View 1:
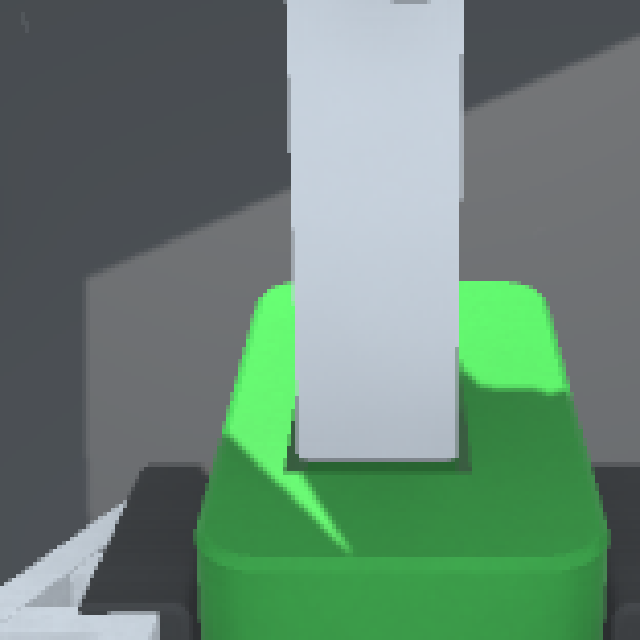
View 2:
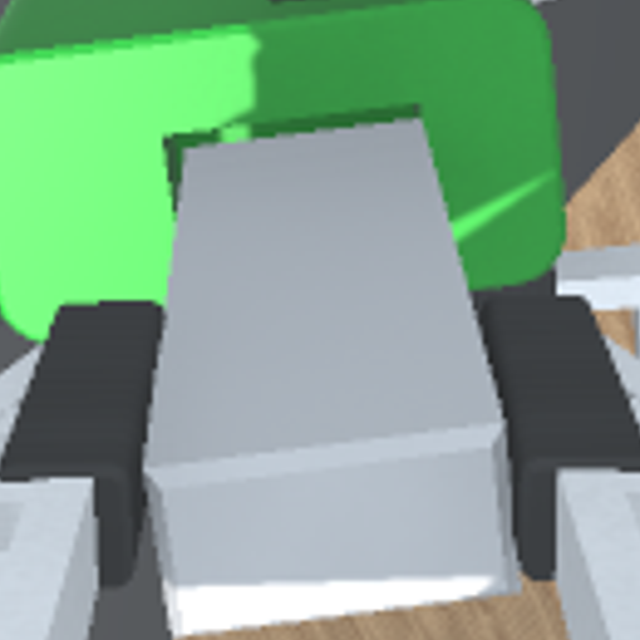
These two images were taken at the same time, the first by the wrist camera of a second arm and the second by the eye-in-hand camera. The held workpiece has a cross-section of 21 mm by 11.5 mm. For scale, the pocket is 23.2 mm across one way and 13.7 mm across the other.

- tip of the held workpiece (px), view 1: (379, 406)
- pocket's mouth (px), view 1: (379, 403)
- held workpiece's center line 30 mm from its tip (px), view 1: (377, 31)
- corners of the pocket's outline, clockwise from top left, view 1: (304, 346), (459, 346), (471, 472), (283, 472)
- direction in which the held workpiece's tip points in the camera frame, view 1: [0.00, 0.95, 0.32]
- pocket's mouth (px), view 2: (300, 190)
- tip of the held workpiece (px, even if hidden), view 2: (311, 189)
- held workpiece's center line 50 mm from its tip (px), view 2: (332, 490)
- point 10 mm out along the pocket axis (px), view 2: (302, 233)
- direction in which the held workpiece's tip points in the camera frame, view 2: [-0.05, -0.29, 0.96]
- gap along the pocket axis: 0 mm
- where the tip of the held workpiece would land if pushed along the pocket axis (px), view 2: (311, 188)
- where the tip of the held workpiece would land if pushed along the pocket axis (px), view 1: (379, 408)
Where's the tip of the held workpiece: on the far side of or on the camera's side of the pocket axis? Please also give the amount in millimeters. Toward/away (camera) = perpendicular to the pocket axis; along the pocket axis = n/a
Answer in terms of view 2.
0 mm
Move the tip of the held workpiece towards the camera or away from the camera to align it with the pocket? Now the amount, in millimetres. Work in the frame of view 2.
0 mm
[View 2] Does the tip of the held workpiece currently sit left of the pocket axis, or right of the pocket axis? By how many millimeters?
right, 1 mm
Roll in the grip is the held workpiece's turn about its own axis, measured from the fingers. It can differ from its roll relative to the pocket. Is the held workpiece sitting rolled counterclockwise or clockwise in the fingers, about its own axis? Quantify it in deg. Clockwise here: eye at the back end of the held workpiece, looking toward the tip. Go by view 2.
counterclockwise, 6°
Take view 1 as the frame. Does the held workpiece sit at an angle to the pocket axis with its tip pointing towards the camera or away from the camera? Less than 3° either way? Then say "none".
none
